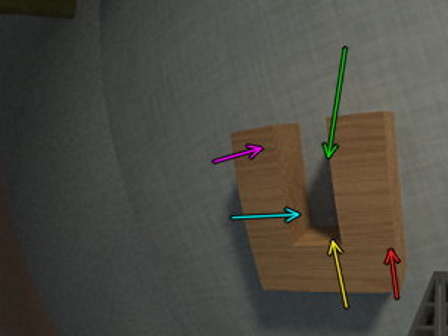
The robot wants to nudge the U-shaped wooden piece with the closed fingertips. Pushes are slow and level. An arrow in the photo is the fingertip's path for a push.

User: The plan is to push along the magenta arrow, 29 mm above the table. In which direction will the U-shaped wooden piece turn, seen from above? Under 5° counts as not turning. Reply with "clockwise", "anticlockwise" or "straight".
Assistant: clockwise

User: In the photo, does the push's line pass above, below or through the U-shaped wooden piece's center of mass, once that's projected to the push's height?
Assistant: Above it

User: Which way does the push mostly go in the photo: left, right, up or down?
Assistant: right
